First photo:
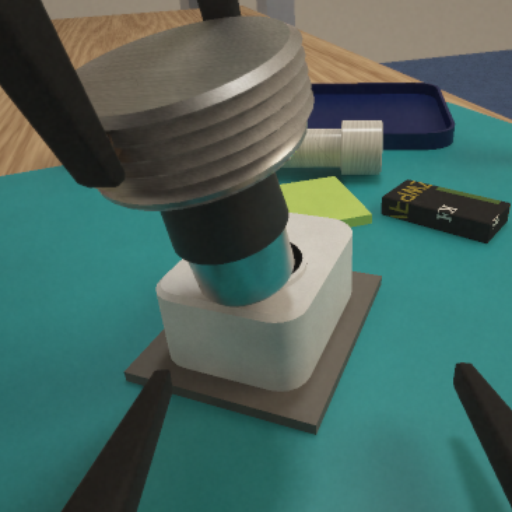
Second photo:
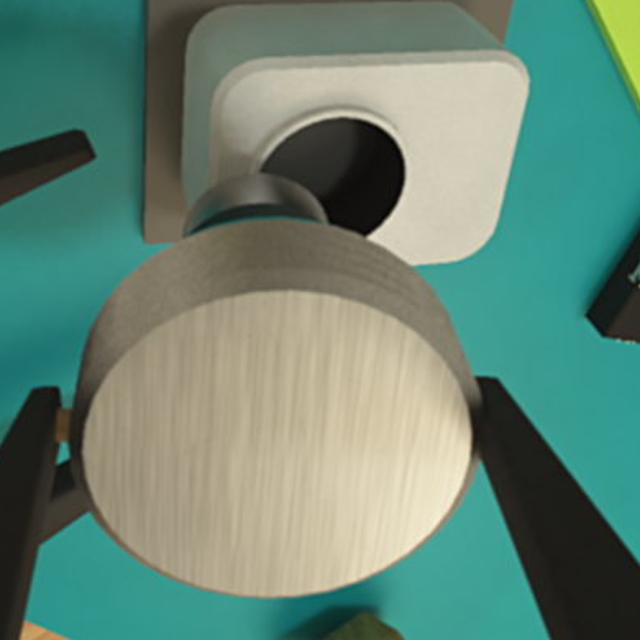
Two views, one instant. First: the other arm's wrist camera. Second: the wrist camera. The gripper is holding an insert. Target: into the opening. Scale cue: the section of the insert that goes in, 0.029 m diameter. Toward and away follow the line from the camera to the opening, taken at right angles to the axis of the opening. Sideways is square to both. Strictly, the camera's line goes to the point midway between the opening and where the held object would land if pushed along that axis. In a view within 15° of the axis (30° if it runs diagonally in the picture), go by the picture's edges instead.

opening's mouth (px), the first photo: (253, 259)
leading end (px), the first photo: (247, 273)
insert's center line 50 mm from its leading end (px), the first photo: (191, 116)
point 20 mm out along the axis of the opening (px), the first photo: (248, 204)
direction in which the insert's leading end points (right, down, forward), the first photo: [0.21, 0.75, 0.63]
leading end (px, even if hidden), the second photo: (255, 236)
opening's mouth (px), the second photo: (330, 187)
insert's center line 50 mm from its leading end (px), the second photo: (271, 395)
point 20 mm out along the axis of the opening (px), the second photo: (363, 243)
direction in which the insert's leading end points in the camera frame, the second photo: [-0.02, -0.42, 0.91]
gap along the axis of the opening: 6 mm
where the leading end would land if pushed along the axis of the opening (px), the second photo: (248, 219)
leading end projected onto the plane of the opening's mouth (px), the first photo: (249, 290)
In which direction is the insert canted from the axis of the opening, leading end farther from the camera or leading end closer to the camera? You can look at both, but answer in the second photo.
farther
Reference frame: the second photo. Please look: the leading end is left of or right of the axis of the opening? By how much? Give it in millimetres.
left, 18 mm
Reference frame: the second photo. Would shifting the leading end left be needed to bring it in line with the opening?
no
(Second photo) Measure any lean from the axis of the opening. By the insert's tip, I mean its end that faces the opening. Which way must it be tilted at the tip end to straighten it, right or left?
left
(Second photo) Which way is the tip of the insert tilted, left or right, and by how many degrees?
Right, 7 degrees
